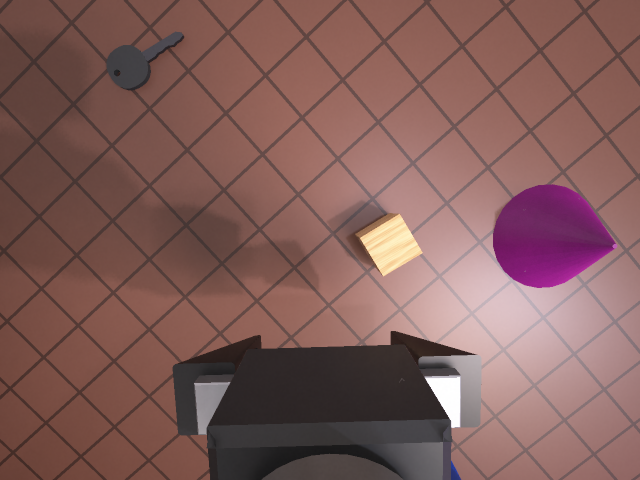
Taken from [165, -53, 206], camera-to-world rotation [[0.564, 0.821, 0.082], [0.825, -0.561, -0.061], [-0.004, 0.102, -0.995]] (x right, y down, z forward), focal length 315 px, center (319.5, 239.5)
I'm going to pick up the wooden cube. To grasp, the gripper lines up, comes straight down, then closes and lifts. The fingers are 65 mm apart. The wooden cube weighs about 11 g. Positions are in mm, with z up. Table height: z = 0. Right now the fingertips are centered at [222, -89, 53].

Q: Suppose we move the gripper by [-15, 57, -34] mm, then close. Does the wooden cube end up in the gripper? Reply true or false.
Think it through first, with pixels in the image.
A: Open fingertips: [334, 247] and [443, 244]
Their height above the table: 19 mm
Way in: clear.
The fingers overlap it by 7 mm from their tips.
Width at the pads: 35 mm
Once gripped, the pads press on it about 5° from head-on.
Weight: about 11 g
Center of mass: [386, 242], 1 mm horizontally from the middle of where it's gripped
The pads can hold that.
Answer: true
